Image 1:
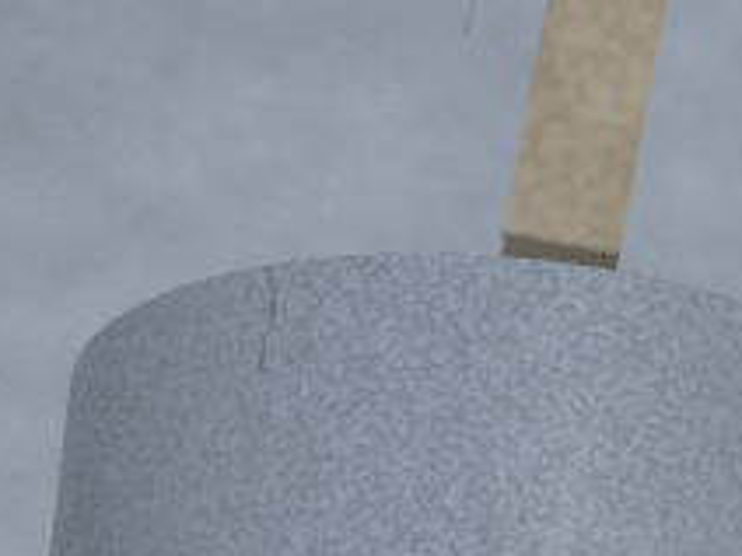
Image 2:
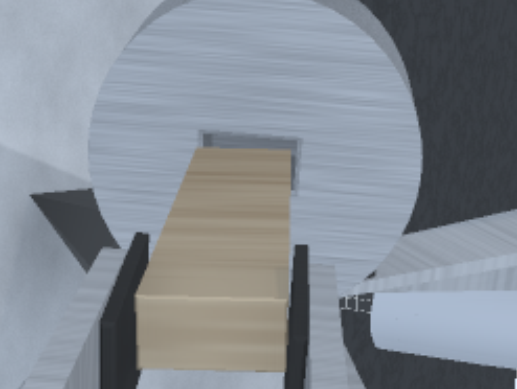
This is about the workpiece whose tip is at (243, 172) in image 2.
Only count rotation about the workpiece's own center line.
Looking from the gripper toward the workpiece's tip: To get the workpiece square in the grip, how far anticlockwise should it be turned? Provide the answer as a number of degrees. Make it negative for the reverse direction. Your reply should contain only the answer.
-3
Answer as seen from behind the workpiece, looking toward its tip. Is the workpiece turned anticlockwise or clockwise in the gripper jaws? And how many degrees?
3 degrees anticlockwise
